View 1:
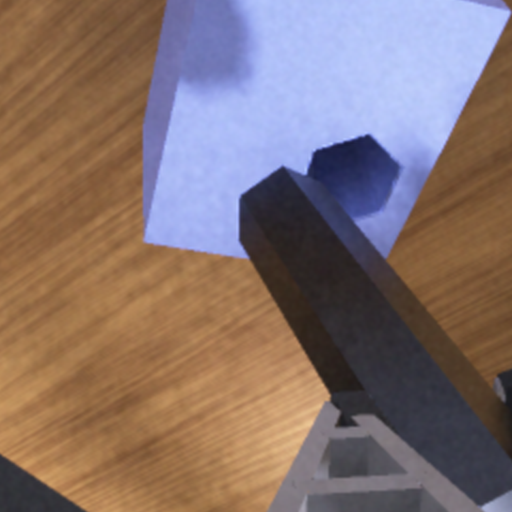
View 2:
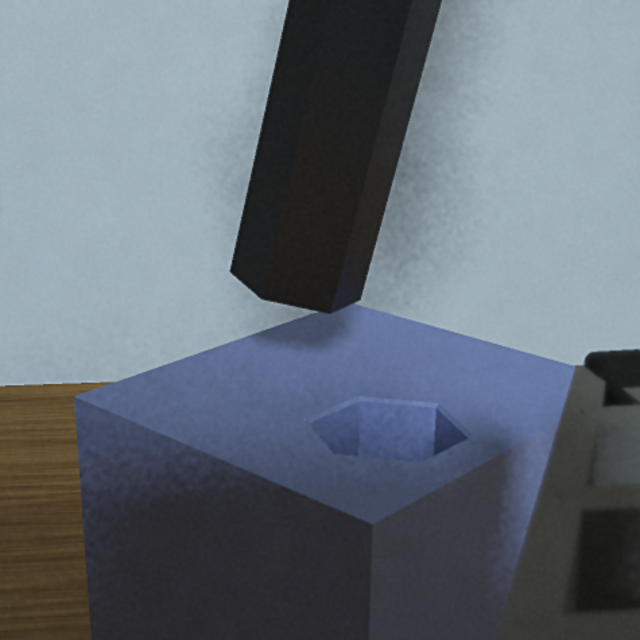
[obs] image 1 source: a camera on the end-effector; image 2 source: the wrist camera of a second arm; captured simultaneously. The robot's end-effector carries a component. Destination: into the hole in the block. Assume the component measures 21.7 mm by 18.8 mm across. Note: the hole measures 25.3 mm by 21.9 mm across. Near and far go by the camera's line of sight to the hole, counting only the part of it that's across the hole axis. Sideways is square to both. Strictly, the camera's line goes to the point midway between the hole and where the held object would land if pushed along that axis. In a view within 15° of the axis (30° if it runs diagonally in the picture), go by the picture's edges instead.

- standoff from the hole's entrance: 18.7 mm
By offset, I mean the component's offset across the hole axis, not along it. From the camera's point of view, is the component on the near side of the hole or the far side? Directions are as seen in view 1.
The near side.
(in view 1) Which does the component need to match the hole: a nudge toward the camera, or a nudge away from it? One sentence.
It needs a nudge away from the camera.
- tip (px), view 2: (295, 286)
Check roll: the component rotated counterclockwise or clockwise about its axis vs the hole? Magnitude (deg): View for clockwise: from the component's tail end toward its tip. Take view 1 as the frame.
14° counterclockwise
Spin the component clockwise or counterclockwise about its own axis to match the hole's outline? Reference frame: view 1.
clockwise
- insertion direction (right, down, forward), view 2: [0.00, 0.92, 0.39]
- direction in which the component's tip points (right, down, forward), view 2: [-0.22, 0.88, 0.42]
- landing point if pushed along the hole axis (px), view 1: (269, 167)
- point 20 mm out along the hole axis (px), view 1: (365, 231)
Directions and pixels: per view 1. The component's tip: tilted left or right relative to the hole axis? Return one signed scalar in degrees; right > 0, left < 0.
-13
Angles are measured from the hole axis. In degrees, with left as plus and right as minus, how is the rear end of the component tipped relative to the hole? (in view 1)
-13°
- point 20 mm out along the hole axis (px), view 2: (392, 305)
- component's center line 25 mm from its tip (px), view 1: (322, 272)
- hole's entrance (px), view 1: (348, 183)
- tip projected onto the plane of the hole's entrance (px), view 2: (294, 392)
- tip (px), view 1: (279, 211)
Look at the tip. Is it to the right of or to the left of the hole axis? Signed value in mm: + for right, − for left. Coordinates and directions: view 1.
-16.7
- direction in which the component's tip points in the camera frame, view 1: [-0.24, -0.67, 0.70]
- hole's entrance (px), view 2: (387, 427)
